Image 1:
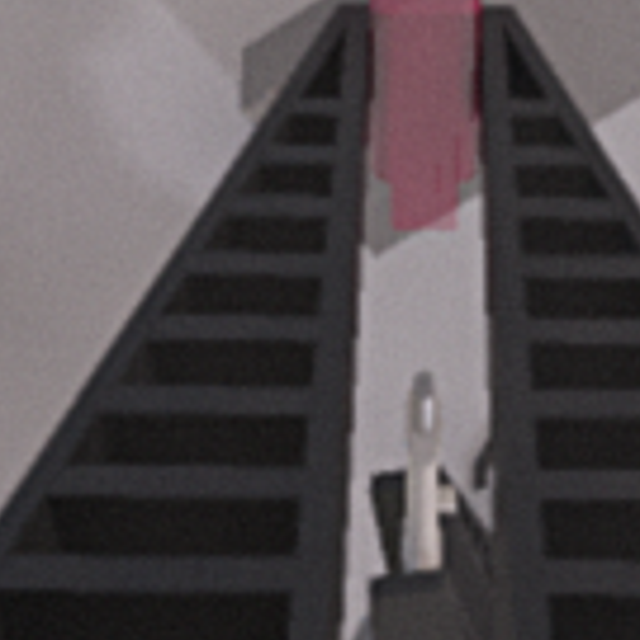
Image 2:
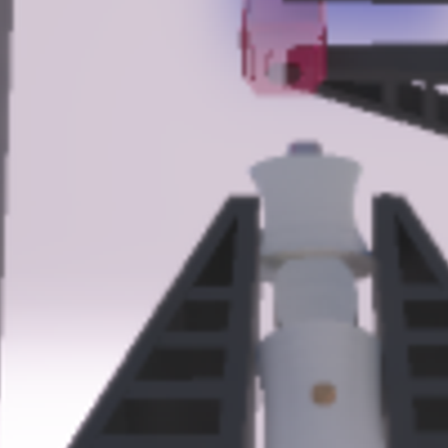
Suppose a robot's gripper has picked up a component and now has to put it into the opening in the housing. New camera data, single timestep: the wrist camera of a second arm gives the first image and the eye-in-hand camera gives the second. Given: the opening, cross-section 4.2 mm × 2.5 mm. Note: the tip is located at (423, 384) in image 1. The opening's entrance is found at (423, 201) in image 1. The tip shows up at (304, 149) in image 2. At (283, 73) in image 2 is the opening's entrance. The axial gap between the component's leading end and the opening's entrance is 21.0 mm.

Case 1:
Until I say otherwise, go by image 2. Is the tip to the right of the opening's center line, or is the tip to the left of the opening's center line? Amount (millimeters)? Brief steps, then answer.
Tip at (304, 149), opening at (283, 73)
Gap along the axis ≈ 21.0 mm
Pushed straight in, it lands at (303, 74)
Its miss has a component of 19.7 px to the right
Scale that way ≈ 8.62 px/mm
Offset = 19.7 / 8.62 = 2.3 mm
So: Right, 2.3 mm
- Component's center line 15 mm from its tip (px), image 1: (422, 488)
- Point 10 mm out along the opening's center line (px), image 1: (422, 283)
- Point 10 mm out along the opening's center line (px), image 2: (282, 106)
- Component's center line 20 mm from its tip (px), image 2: (311, 243)
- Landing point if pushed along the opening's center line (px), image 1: (425, 219)
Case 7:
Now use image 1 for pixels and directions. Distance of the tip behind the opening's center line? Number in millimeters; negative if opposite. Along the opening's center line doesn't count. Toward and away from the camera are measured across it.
-2.3
